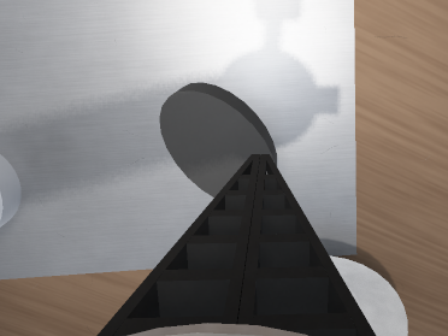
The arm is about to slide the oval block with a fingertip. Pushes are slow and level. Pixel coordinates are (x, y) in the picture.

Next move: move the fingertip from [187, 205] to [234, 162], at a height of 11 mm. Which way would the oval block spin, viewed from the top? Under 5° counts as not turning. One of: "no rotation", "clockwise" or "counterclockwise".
counterclockwise
